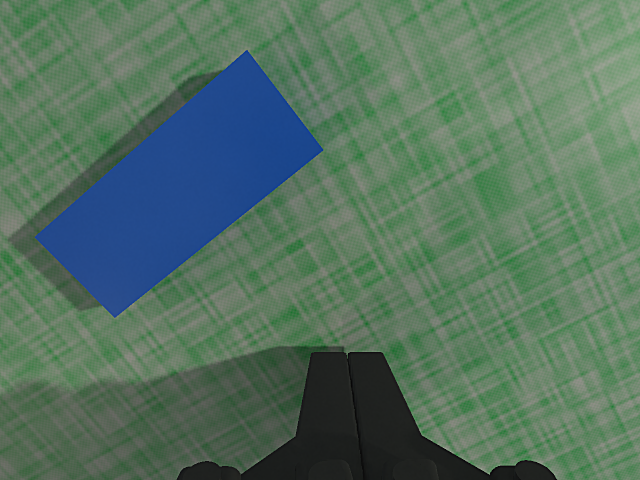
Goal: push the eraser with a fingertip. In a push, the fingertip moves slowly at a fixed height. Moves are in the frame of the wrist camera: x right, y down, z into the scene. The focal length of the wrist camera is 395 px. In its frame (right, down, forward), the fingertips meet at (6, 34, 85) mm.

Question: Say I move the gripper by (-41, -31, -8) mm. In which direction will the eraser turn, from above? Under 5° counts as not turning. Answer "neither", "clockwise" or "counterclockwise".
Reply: clockwise
